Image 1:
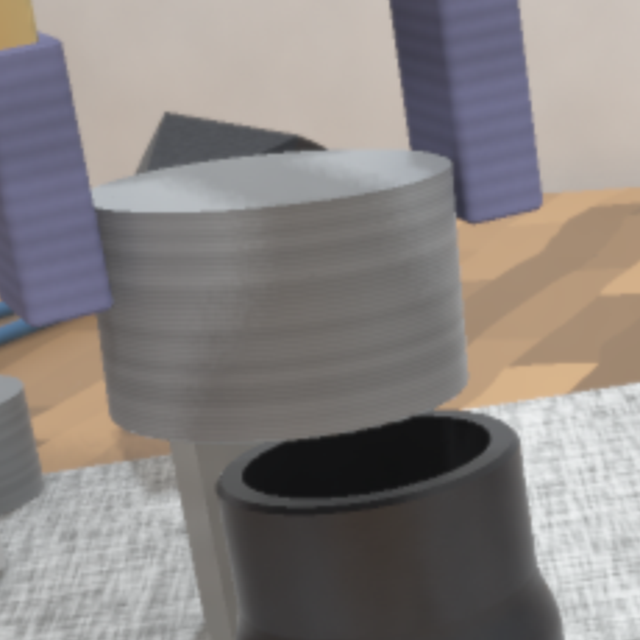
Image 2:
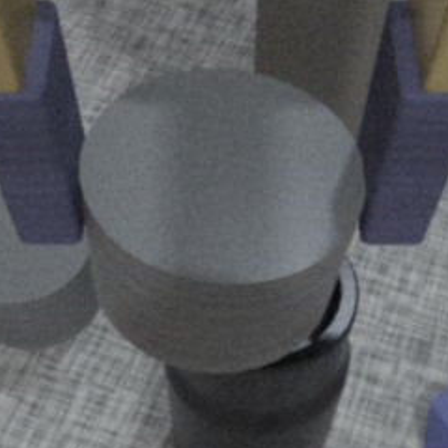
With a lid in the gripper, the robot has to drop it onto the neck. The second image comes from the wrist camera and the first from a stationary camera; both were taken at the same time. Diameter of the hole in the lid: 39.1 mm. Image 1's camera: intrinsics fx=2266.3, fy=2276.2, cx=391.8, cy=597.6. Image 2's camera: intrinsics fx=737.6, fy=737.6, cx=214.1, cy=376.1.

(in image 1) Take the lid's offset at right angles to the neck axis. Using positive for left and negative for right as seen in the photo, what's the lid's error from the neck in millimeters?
+7.9 mm
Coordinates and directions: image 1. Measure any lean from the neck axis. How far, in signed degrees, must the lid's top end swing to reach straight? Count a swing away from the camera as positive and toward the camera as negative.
-1.7°
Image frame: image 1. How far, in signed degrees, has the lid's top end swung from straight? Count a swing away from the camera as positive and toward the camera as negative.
+1.7°
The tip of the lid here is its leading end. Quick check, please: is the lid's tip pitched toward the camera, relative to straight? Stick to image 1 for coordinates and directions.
Yes
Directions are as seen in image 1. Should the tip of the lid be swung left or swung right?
It should be swung right.
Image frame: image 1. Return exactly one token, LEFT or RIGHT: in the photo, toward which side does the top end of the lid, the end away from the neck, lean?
RIGHT
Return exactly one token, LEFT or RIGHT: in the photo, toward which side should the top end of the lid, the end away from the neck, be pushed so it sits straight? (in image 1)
LEFT
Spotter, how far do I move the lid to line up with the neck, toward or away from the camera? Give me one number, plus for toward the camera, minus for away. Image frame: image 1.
-6.4 mm
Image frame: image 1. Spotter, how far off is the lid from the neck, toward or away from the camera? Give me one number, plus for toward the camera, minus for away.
+6.4 mm
